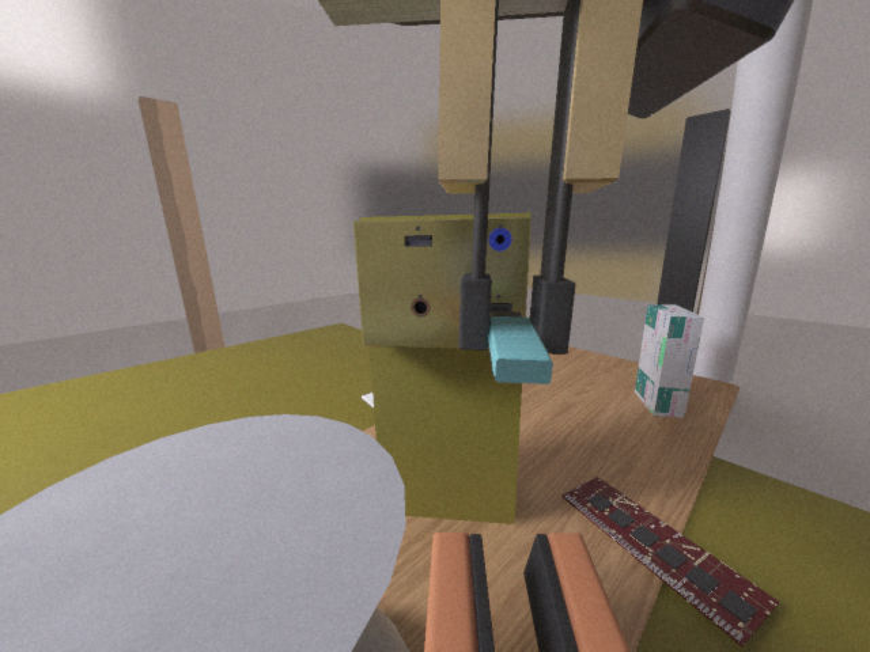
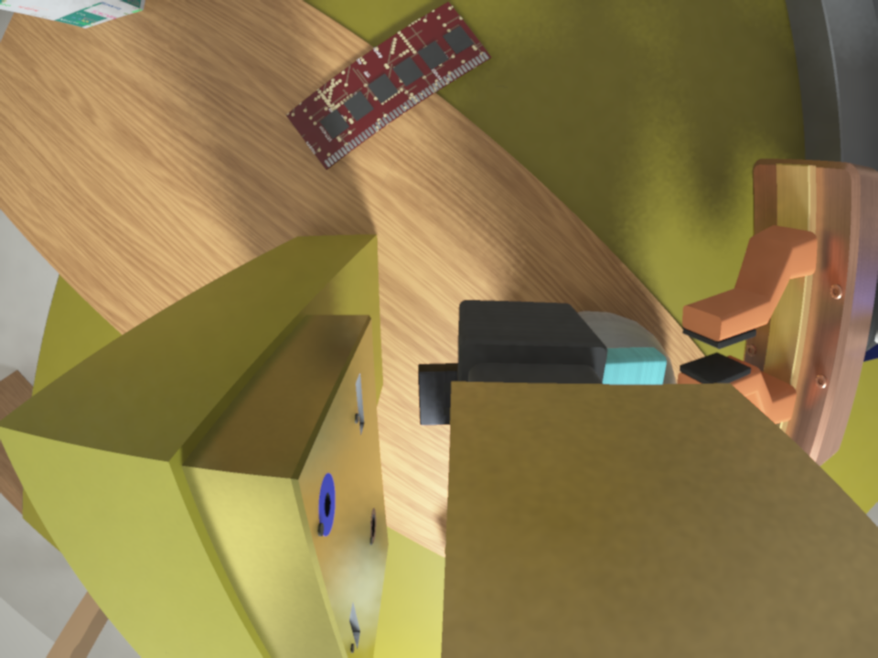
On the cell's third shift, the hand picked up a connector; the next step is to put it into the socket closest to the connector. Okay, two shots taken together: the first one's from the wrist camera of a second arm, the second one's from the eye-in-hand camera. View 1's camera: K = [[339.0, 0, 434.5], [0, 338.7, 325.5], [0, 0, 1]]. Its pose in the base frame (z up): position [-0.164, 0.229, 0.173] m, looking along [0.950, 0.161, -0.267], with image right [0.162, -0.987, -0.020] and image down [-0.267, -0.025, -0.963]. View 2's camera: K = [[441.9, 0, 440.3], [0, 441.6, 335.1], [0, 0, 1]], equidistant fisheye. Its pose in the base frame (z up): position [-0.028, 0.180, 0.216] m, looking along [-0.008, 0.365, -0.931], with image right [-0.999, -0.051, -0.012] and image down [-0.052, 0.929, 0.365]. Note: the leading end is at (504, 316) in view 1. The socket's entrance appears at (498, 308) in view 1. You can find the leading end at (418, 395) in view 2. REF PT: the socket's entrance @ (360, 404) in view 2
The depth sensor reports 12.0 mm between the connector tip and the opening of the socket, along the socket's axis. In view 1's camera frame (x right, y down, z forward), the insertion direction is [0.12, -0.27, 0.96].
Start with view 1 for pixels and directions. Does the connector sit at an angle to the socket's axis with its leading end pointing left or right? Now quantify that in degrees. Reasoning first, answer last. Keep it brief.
Leading end at (504, 316)
50 mm back along its center line: (522, 368)
If it were straight, that would be at (519, 360)
The difference has a component of 3.8 px right
At about 3.73 px/mm, that's 3.8 / 3.73 = 1.0 mm
Its rear end leans asin(1.0 / 50) = 1° that way, so its leading end points left
So: left, 1°
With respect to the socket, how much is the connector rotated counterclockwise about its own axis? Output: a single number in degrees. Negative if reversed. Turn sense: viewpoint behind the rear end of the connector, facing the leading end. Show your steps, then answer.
Across its leading end, its midline runs from (490, 315) to (519, 316)
Matched to the socket, that would run from (490, 316) to (519, 316)
So it's rolled about 2° clockwise
So: -2
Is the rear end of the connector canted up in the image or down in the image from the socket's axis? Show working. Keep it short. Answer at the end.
Leading end at (504, 316)
50 mm back along its center line: (522, 368)
If it were straight, that would be at (519, 360)
The difference has a component of 8.8 px down in the image
At about 3.41 px/mm, that's 8.8 / 3.41 = 2.6 mm
Its rear end leans asin(2.6 / 50) = 3° that way, so its leading end points up in the image
So: down
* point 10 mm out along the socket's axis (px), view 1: (499, 313)
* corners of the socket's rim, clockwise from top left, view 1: (484, 302), (512, 302), (511, 313), (484, 313)
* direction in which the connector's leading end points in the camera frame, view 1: [0.10, -0.32, 0.94]
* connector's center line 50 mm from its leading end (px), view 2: (647, 383)
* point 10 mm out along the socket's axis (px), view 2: (409, 405)
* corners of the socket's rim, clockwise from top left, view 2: (360, 372), (364, 423), (360, 436), (355, 383)
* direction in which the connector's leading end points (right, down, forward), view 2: [-1.00, 0.03, -0.03]
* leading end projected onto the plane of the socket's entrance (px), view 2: (360, 393)
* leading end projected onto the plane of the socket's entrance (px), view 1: (502, 309)
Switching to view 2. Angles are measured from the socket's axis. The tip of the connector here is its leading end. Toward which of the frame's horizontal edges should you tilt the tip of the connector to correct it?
Toward the top edge
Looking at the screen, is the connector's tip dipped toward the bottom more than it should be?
Yes
